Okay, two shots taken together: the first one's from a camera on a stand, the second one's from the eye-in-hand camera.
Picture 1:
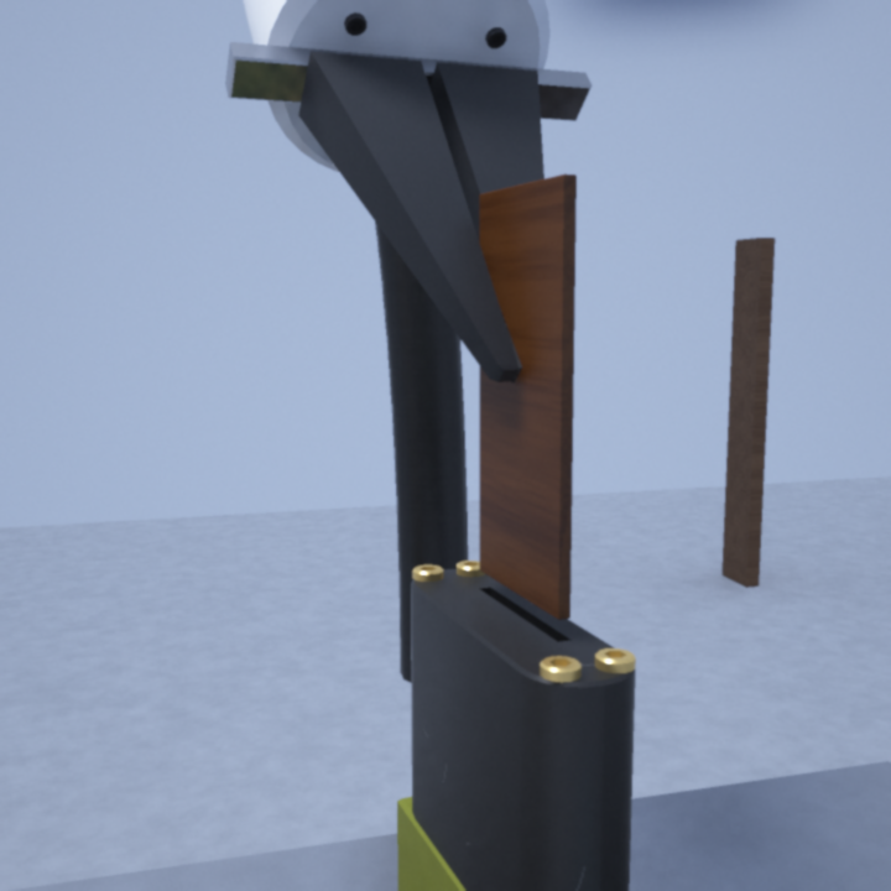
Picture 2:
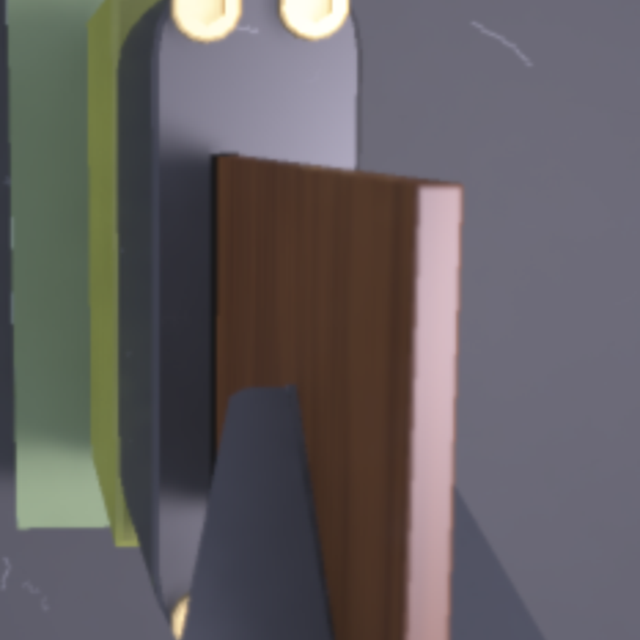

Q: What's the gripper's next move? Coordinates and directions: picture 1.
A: It's lined up and straight, so guide it straight in.
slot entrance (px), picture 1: [521, 612]
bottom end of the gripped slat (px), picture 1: [521, 592]
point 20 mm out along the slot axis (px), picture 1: [522, 513]
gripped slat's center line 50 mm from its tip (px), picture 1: [523, 339]
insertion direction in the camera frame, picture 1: [0.00, 0.99, 0.15]
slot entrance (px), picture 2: [224, 334]
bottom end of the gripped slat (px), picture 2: [229, 338]
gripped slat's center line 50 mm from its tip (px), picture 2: [326, 429]
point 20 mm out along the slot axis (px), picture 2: [252, 361]
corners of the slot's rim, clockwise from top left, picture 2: [210, 153], [239, 152], [236, 507], [209, 508]
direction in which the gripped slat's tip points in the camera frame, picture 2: [0.00, -0.19, 0.98]
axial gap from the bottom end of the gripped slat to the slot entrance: 4.0 mm
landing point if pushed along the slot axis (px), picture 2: [224, 334]
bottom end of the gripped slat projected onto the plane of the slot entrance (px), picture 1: [521, 612]
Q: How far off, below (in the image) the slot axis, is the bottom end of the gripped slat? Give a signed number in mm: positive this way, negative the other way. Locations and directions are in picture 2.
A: 0.0
